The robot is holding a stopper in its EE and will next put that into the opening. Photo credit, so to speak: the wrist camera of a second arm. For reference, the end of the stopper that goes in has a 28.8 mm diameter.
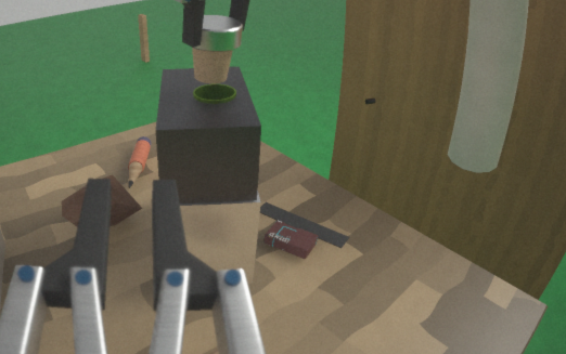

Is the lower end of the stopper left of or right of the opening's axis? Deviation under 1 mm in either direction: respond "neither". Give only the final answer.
Left
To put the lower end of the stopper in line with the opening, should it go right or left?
Right
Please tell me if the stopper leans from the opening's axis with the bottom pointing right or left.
Left
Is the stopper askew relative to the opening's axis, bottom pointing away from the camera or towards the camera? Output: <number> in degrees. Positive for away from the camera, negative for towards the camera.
2.4
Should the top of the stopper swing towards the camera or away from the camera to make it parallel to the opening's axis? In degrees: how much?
Away, 2.4°
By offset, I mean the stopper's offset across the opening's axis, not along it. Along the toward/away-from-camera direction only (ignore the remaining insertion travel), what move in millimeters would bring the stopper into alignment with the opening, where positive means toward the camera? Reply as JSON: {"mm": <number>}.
{"mm": 3.3}
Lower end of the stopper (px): (210, 77)
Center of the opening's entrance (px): (214, 91)
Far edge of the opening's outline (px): (214, 84)
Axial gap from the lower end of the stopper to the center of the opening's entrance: 10.4 mm
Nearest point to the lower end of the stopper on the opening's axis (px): (214, 78)
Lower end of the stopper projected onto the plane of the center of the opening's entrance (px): (210, 90)
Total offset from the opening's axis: 4.4 mm
